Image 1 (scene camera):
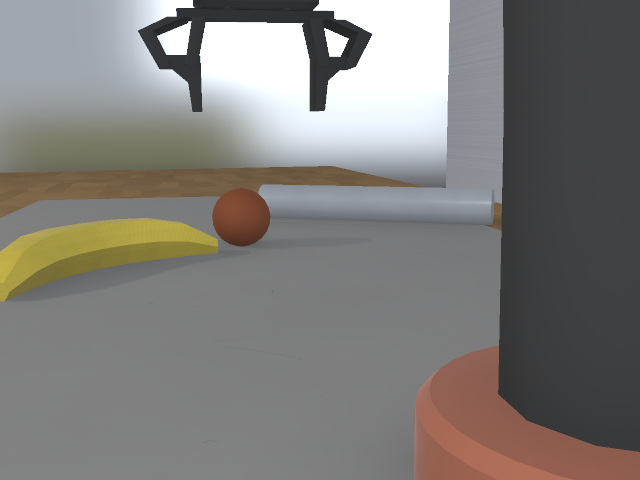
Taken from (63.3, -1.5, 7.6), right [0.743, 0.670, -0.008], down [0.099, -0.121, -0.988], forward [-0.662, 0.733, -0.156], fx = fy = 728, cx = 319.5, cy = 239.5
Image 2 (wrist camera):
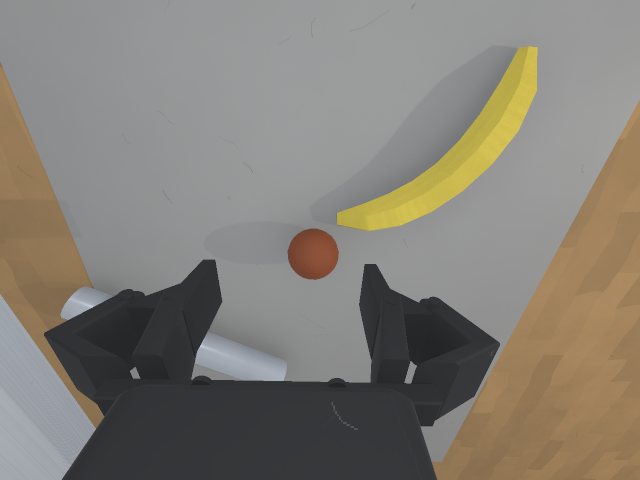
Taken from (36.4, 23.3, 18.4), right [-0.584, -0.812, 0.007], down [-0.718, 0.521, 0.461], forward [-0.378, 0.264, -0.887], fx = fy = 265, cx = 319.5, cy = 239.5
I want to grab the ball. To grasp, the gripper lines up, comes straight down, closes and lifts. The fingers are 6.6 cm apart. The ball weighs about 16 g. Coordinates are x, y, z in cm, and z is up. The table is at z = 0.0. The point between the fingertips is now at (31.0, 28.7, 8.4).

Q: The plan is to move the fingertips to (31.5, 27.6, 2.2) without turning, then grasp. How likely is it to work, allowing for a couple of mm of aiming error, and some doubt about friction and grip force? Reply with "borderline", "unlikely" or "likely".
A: unlikely

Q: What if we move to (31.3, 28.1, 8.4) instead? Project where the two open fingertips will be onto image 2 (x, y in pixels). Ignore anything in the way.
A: (224, 272) and (370, 276)

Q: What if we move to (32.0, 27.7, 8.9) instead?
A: (215, 261) and (371, 266)

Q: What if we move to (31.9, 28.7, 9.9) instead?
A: (190, 290) and (355, 294)
